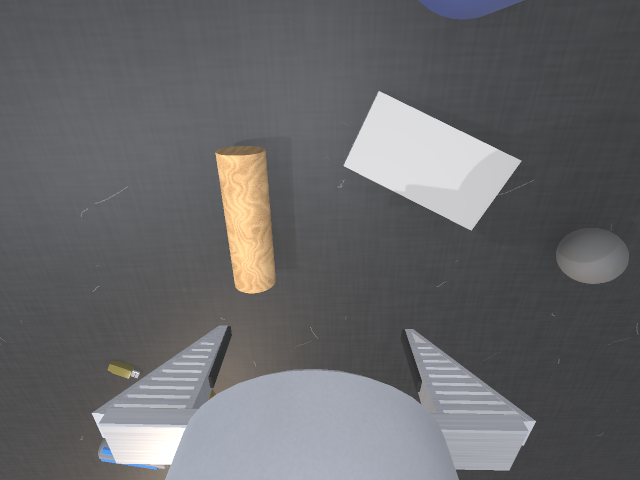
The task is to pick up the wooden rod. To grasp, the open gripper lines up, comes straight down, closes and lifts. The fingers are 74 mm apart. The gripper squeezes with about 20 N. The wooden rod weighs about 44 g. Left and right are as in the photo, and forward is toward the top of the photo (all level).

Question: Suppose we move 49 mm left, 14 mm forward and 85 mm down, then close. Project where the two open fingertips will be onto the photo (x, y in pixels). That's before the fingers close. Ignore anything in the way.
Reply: (186, 222) and (299, 225)

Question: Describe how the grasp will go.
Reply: It slips out as the fingers close.
